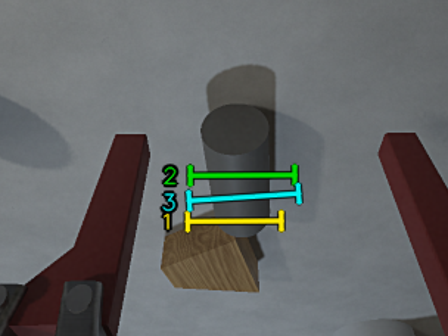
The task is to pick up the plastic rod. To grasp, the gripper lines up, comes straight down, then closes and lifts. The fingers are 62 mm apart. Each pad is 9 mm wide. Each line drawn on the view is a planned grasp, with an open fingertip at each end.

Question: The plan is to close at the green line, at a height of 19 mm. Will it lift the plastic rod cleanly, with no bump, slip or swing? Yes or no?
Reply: Yes
